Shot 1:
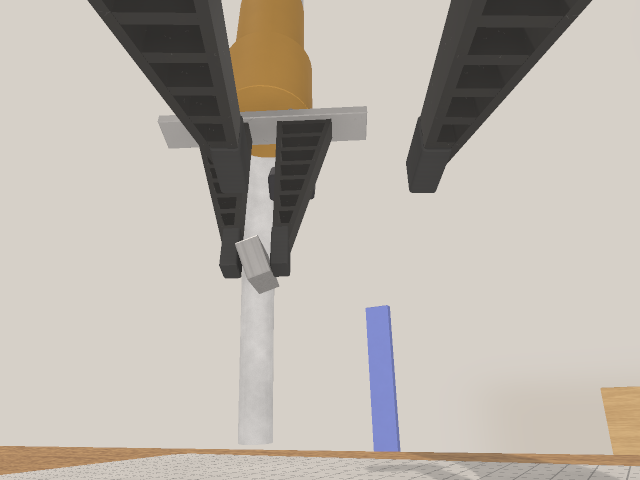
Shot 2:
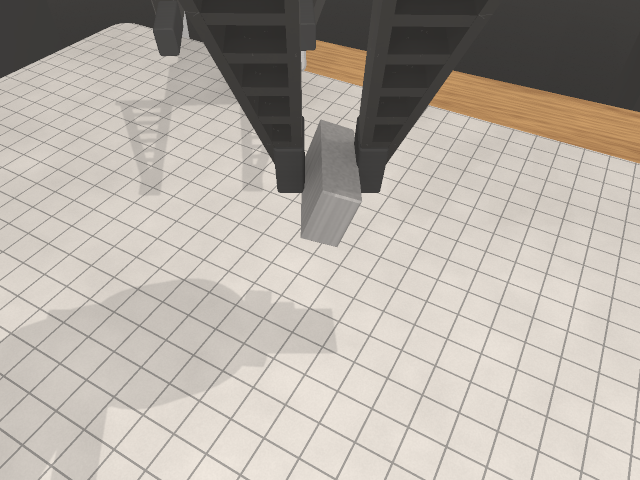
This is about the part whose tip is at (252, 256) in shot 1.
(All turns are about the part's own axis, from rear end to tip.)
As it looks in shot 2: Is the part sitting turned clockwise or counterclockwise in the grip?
Clockwise

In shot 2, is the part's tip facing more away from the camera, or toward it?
Away
